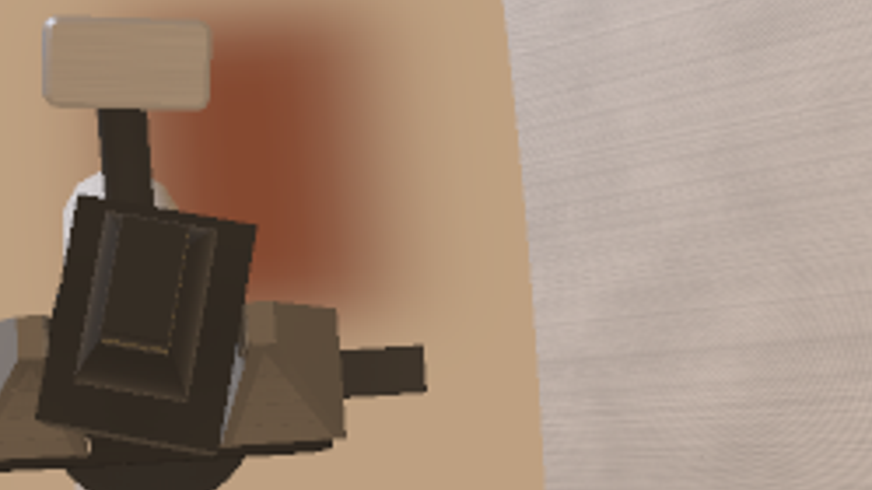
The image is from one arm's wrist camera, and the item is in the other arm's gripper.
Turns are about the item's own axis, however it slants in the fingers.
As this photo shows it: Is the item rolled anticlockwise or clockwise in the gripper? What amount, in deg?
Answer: Clockwise, 14 degrees
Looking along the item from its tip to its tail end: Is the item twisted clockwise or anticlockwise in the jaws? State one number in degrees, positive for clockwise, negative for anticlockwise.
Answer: 14
